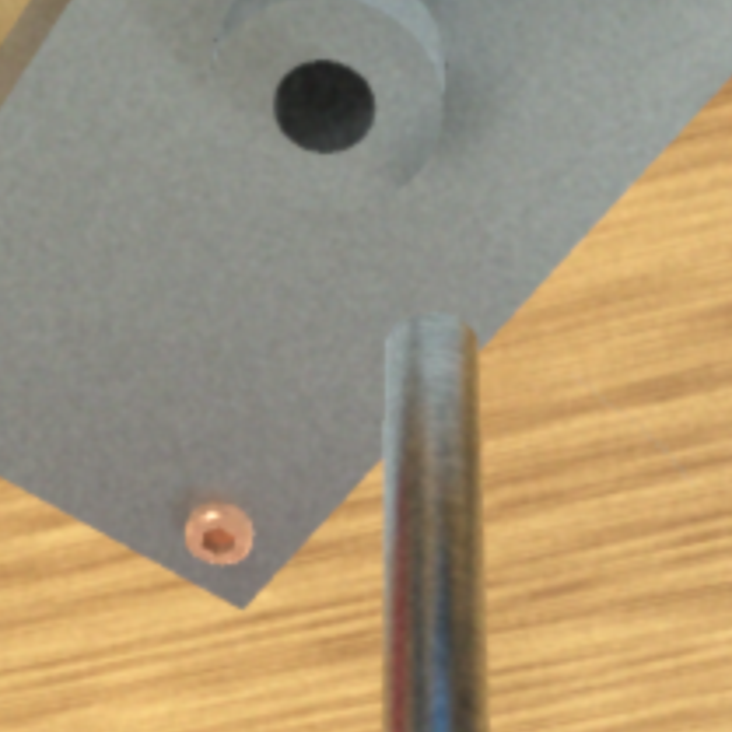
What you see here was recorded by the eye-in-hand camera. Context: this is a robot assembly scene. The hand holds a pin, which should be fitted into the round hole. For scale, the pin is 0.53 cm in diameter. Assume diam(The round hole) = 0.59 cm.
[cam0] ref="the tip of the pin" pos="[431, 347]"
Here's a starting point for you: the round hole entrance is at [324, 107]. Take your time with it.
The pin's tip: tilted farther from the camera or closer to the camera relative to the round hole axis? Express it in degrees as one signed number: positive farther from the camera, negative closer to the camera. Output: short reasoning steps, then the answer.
If it were straight, the pin would be seen about 34° from end-on
It's seen about 43° from end-on
Its back end leans 43 - 34 = 9° farther from the camera, so its tip points closer to the camera
Answer: -9
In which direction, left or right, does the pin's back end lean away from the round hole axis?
Right
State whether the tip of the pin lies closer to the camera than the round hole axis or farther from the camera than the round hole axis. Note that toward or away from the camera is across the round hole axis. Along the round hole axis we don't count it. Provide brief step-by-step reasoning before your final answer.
Tip at [431, 347], round hole at [324, 107]
Gap along the axis ≈ 9.7 mm
Pushed straight in, it lands at [436, 256]
Its miss has a component of 138.7 px farther from the camera
Scale that way ≈ 15.01 px/mm
Offset = 138.7 / 15.01 = 9.2 mm
Answer: Farther
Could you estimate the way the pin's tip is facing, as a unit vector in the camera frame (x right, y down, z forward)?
[0.03, -0.77, 0.63]
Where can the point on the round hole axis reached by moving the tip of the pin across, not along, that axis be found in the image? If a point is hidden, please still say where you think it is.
[312, 194]
